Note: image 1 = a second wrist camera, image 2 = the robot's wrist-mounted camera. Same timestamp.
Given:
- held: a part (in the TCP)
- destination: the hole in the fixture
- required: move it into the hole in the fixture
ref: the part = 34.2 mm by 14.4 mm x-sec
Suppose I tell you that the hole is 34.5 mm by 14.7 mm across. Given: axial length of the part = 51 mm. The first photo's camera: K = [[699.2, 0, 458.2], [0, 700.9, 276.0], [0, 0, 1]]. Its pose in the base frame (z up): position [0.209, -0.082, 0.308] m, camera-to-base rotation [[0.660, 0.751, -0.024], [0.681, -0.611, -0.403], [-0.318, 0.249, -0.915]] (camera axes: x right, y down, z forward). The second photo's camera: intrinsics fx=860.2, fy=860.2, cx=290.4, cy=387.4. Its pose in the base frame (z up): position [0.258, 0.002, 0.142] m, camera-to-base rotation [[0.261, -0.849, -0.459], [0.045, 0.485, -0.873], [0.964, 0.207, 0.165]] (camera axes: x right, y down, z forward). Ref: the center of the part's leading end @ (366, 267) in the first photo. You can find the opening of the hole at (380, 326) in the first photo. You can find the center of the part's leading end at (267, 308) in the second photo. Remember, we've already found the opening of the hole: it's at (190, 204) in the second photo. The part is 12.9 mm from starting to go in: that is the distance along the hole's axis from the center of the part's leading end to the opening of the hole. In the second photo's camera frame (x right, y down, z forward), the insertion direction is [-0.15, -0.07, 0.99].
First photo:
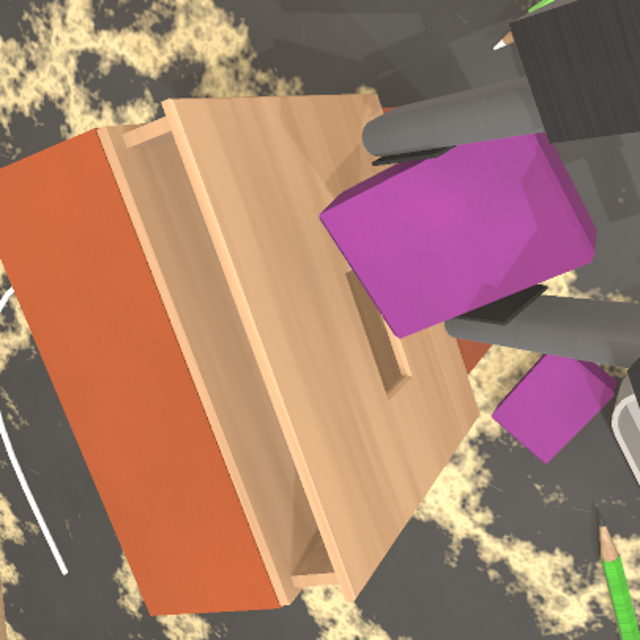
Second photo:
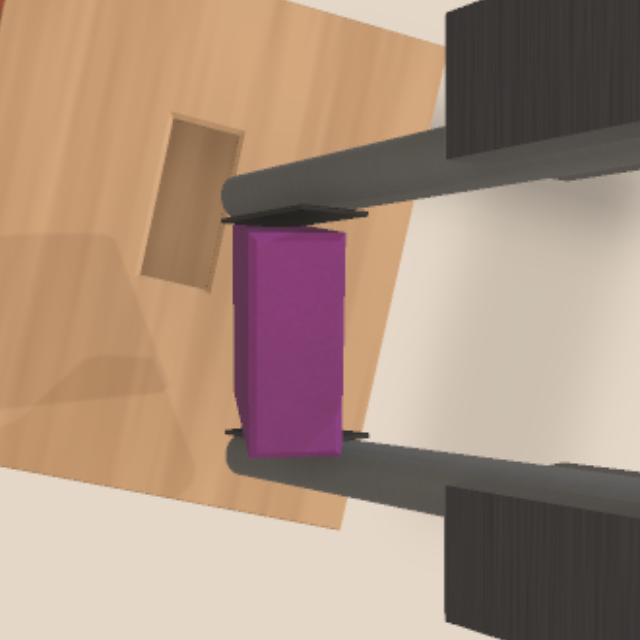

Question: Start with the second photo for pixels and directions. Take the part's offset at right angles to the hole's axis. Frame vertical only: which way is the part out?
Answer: Toward the bottom
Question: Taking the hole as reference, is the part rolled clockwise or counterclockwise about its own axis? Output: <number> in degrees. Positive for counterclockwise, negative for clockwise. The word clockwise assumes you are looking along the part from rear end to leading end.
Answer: 13
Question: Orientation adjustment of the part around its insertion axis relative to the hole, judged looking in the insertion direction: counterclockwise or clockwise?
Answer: clockwise
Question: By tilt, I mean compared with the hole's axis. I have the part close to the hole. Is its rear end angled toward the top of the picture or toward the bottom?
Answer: Bottom
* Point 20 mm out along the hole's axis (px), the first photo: (445, 311)
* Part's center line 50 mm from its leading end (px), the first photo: (559, 178)
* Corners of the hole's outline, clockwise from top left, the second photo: (173, 116), (240, 134), (206, 289), (139, 274)
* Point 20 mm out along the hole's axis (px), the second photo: (194, 189)
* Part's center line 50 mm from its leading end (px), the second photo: (296, 348)
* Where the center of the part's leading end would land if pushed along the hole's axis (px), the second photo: (260, 310)
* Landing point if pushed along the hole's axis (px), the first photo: (320, 279)
